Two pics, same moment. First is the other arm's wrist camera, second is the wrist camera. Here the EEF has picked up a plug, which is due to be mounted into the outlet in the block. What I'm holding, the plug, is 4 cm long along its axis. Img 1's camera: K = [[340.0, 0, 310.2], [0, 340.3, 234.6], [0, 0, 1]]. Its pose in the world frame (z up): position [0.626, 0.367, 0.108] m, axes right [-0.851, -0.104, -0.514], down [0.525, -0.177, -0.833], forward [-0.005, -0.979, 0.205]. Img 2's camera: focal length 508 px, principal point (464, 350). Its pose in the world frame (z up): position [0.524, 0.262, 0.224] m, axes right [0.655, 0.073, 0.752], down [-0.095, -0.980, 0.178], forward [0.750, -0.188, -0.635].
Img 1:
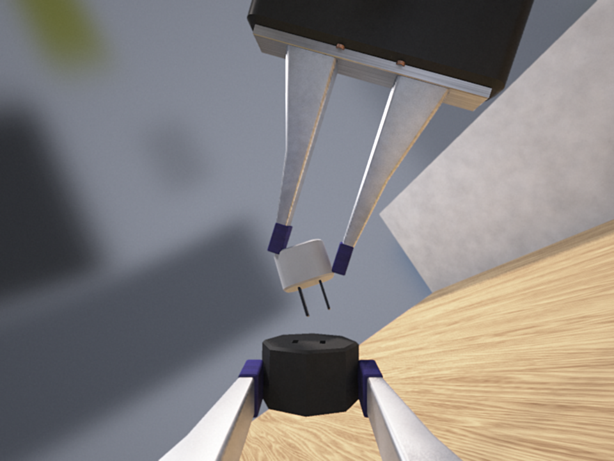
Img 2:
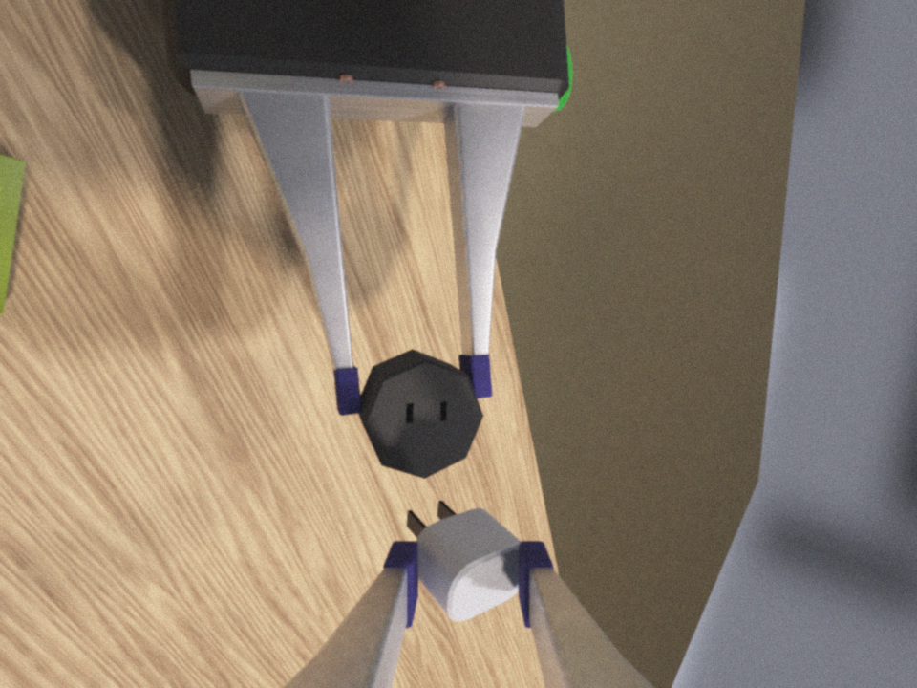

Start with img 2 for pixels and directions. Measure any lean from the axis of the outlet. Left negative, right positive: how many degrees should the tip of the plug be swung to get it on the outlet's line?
18°
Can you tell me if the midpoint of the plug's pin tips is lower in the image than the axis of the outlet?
Yes
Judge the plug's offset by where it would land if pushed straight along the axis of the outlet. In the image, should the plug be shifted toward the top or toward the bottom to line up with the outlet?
Toward the top
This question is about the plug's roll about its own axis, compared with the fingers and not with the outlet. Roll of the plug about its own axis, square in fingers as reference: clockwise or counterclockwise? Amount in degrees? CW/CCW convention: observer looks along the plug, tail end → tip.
Clockwise, 7°
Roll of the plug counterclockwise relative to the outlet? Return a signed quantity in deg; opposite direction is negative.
0
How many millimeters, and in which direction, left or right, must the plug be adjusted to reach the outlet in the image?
3.7 mm, right
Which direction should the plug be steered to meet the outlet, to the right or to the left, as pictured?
It should be steered to the right.
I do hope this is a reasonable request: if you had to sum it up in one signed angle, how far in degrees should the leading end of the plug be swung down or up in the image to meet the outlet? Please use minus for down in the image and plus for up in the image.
-10°
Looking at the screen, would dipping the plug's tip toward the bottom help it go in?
Yes
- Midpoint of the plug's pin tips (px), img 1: (318, 313)
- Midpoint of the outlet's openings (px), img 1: (308, 341)
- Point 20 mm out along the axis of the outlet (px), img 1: (309, 298)
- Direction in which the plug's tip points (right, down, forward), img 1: [0.30, 0.91, -0.30]
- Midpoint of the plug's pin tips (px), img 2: (423, 512)
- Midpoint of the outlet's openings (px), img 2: (426, 412)
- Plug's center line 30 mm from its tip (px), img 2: (473, 563)
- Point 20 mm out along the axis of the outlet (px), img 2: (440, 428)
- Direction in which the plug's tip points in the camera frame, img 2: [-0.58, -0.29, 0.76]
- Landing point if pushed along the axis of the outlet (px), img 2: (418, 500)
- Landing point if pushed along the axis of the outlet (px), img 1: (318, 330)
